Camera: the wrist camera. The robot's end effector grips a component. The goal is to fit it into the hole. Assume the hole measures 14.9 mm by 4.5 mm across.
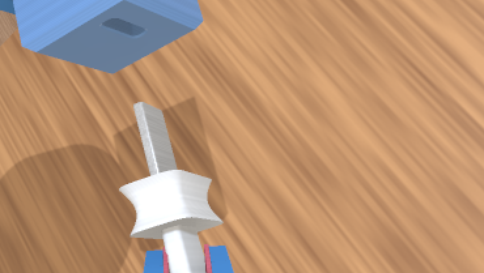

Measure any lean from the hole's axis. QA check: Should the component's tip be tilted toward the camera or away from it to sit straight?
The tip should be tilted 2.0° away from the camera.
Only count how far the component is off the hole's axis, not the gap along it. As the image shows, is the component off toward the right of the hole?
Yes
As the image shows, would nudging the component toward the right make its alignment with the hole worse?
Yes
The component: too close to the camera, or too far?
Too far
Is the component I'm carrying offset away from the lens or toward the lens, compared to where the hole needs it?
It's offset away from the lens.
